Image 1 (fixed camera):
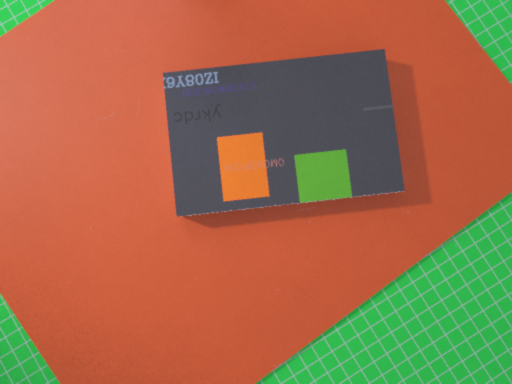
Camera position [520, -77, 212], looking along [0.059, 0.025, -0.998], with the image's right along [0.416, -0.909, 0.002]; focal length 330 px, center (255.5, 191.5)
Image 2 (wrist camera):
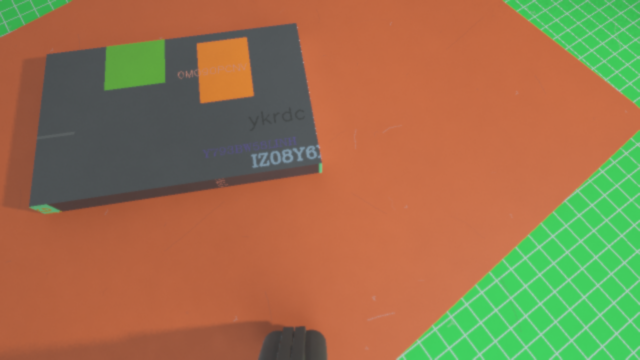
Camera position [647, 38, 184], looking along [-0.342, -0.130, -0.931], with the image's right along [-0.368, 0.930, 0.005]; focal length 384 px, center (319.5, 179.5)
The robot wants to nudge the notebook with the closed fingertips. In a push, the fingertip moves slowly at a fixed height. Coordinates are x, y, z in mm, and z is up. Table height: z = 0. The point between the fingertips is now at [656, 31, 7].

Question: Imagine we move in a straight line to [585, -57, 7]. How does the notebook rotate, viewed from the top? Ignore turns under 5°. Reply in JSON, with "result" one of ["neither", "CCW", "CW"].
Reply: {"result": "neither"}
